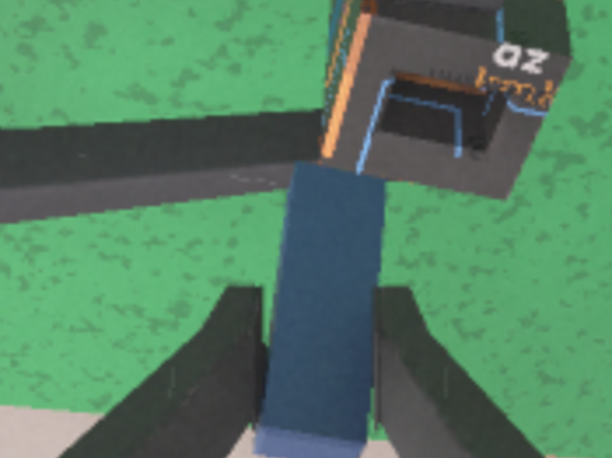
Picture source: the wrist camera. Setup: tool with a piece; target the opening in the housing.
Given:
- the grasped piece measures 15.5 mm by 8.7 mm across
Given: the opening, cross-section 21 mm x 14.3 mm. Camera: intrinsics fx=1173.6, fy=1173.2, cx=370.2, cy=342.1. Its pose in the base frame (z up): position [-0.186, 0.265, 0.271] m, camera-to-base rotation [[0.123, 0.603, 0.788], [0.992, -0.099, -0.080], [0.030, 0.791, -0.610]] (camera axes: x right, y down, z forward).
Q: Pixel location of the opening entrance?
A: (443, 117)
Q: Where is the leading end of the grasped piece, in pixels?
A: (337, 182)
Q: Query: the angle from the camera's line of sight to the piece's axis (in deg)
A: 50°
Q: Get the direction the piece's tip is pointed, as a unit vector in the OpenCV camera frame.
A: [0.07, -0.84, 0.54]
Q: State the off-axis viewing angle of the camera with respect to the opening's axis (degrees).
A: 41°
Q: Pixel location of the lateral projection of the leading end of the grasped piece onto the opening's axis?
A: (445, 194)
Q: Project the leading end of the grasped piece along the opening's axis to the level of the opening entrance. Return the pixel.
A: (341, 106)
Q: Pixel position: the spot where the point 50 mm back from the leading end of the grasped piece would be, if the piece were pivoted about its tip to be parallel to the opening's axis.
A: (323, 427)
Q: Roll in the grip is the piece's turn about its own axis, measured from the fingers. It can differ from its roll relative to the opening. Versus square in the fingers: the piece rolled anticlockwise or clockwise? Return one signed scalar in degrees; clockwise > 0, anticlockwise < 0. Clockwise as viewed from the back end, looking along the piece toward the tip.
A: 13
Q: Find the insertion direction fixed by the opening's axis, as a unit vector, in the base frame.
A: [0.02, 0.05, -1.00]
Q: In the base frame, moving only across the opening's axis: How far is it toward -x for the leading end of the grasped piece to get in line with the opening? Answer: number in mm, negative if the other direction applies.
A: -5
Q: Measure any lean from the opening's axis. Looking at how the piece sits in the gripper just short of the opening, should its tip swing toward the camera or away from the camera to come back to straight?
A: Its tip should swing 6° away from the camera.
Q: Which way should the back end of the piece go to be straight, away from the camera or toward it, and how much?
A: Toward the camera, 6 degrees.
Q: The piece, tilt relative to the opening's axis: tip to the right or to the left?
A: Right
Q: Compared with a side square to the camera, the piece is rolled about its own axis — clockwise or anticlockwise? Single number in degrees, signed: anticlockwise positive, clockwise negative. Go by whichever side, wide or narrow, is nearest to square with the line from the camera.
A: -8
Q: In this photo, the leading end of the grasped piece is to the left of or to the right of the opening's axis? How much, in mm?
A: Left, 18 mm
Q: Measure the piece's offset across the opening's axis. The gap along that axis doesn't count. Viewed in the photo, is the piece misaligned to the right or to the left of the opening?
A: Left
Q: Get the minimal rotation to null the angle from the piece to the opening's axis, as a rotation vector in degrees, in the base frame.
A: [-3, -6, 0]
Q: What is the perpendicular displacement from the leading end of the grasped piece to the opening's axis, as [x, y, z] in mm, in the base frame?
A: [4.5, 18.0, 1.0]
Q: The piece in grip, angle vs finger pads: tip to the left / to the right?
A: Right
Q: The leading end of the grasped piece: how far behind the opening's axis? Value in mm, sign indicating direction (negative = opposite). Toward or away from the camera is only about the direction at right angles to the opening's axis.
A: -2
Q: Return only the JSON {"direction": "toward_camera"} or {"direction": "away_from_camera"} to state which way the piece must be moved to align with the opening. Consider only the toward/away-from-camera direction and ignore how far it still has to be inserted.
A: {"direction": "away_from_camera"}
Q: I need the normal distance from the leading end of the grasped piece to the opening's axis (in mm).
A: 19 mm
